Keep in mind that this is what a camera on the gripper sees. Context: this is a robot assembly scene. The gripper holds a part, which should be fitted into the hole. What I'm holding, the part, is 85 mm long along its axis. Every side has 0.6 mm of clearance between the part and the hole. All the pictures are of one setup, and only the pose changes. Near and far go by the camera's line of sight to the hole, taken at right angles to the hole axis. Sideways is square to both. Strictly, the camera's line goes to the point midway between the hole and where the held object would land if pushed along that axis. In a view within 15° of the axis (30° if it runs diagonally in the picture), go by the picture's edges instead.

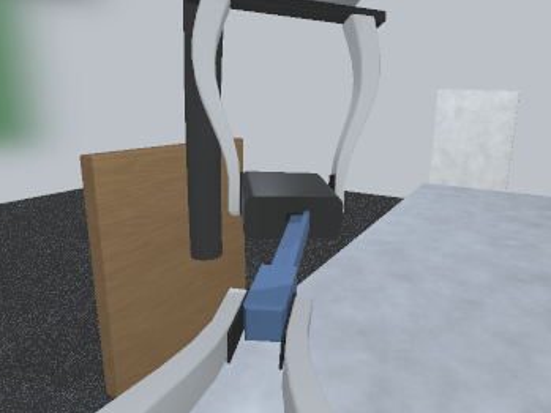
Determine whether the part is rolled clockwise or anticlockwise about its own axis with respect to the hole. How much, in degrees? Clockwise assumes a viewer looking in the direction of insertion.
4 degrees anticlockwise

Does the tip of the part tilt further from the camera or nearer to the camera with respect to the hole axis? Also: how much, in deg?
9 degrees further

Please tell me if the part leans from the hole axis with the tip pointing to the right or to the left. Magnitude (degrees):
16 degrees right

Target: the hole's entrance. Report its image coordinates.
[296, 218]

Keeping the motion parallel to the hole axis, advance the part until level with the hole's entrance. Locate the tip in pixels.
[299, 216]

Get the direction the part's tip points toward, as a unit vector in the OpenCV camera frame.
[0.06, -0.31, 0.95]

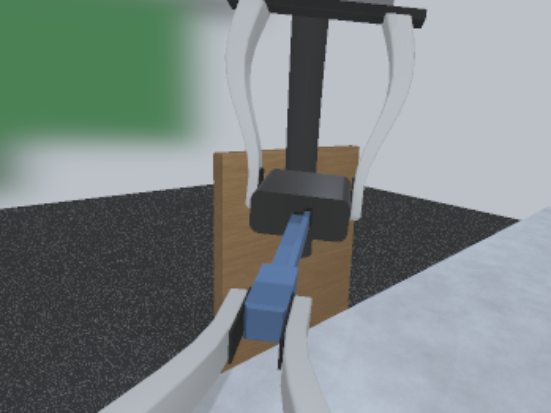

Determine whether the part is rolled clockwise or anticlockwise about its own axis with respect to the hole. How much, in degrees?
0 degrees

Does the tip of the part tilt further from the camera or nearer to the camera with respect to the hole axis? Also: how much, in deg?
0 degrees

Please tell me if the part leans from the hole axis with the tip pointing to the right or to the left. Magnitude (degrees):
0 degrees

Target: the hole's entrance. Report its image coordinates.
[301, 217]

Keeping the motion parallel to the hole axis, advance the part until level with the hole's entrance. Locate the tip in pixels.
[301, 217]

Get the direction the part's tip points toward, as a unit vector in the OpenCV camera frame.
[0.06, -0.31, 0.95]

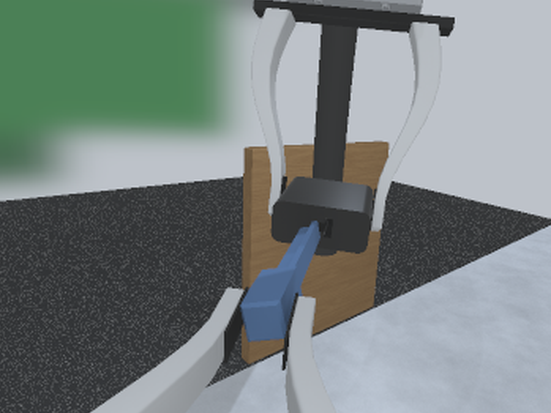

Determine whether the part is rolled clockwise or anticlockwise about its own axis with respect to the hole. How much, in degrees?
16 degrees anticlockwise

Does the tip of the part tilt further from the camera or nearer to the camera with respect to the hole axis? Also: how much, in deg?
5 degrees further

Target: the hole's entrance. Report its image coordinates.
[321, 227]

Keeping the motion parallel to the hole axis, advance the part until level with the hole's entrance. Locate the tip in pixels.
[311, 227]

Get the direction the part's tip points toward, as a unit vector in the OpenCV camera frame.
[0.11, -0.23, 0.97]

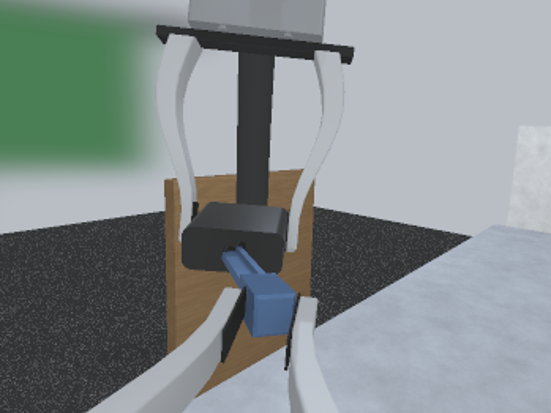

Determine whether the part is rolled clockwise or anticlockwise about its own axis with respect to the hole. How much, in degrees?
0 degrees

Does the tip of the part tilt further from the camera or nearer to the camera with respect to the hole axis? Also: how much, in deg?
17 degrees further

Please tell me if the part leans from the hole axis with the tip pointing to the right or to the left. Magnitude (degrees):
13 degrees left

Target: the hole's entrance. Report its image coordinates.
[234, 251]

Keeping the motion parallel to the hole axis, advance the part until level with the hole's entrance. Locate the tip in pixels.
[232, 253]

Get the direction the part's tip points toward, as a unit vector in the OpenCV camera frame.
[-0.37, -0.07, 0.93]

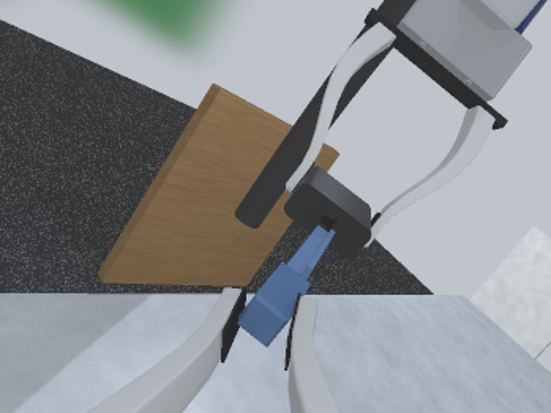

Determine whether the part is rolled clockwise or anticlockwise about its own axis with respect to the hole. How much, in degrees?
2 degrees anticlockwise

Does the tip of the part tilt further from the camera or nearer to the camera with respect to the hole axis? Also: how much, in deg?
2 degrees further

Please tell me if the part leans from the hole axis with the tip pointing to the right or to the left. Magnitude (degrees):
7 degrees right

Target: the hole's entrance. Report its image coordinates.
[328, 223]

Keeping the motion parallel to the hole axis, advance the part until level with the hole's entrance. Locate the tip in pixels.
[328, 215]

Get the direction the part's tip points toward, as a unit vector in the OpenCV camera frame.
[0.20, -0.22, 0.96]

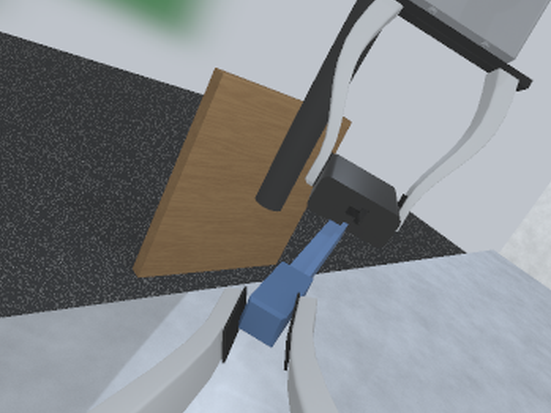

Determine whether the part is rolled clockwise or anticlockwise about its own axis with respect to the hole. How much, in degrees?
6 degrees anticlockwise

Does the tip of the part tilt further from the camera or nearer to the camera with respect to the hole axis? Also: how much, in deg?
5 degrees further

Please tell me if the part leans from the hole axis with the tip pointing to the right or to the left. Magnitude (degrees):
11 degrees right

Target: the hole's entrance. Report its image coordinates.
[355, 214]

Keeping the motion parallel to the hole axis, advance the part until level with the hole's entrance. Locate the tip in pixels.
[339, 208]

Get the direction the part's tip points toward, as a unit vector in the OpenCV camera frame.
[0.27, -0.26, 0.93]

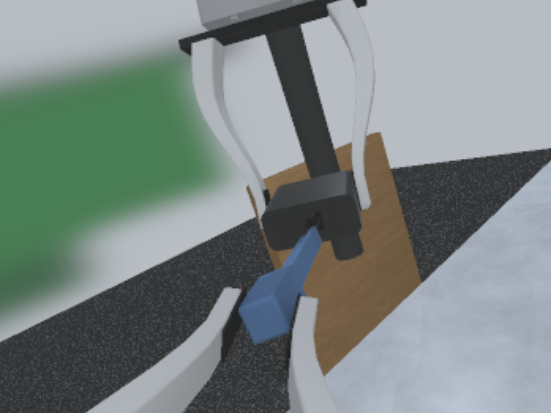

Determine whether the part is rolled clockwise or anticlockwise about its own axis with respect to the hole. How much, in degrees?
10 degrees anticlockwise

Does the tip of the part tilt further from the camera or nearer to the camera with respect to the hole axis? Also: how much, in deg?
7 degrees further

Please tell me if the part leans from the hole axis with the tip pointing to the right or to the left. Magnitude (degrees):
5 degrees right

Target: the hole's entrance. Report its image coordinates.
[312, 223]

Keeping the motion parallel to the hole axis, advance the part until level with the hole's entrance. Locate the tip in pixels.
[312, 231]

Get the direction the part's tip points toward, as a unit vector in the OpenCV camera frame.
[0.12, -0.19, 0.97]

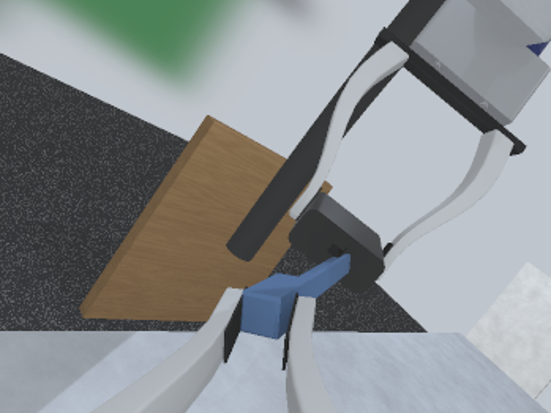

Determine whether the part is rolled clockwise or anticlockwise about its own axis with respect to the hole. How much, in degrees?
35 degrees anticlockwise

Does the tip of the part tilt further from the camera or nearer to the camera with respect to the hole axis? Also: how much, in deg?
8 degrees further

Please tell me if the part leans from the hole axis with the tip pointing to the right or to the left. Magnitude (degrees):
15 degrees right

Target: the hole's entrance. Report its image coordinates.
[338, 253]

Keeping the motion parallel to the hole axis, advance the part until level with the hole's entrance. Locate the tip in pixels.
[341, 258]

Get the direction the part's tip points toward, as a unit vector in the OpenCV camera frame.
[0.31, -0.03, 0.95]
